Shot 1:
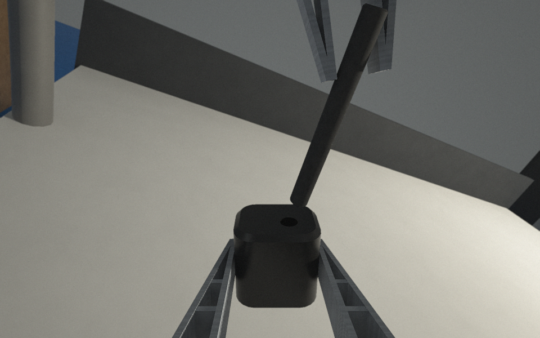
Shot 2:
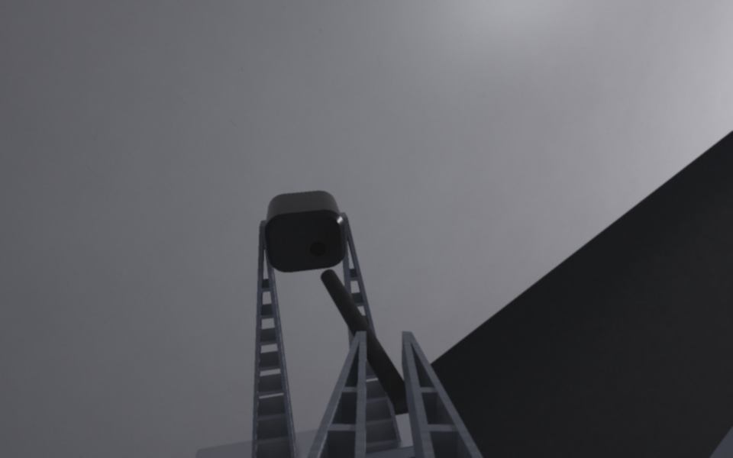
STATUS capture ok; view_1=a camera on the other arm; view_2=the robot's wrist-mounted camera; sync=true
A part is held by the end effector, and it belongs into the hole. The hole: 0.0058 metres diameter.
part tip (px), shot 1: [298, 201]
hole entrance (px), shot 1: [288, 221]
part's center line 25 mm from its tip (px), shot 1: [327, 127]
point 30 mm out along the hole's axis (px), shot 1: [291, 132]
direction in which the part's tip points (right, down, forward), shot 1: [-0.25, 0.82, 0.51]
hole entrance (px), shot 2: [318, 249]
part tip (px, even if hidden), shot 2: [327, 274]
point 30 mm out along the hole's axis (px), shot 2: [325, 289]
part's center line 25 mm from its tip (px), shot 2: [357, 324]
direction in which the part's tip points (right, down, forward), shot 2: [-0.41, -0.48, 0.78]
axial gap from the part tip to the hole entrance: 10.1 mm
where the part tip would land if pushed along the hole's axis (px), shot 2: [324, 262]
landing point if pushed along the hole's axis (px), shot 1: [296, 231]
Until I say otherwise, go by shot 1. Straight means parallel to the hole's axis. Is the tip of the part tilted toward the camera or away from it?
away
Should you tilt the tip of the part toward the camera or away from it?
toward
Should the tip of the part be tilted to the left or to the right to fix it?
The tip should be tilted to the right.
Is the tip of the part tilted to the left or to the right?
The tip is tilted to the left.
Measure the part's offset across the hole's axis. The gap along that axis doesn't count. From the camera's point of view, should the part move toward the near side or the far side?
Toward the far side.
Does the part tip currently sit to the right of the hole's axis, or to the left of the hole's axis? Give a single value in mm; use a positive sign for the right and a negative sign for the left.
2.6
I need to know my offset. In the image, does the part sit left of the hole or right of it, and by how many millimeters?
Right of it, 2.6 mm
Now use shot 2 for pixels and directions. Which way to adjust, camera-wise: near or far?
Near.
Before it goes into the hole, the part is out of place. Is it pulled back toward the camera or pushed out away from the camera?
Pushed out
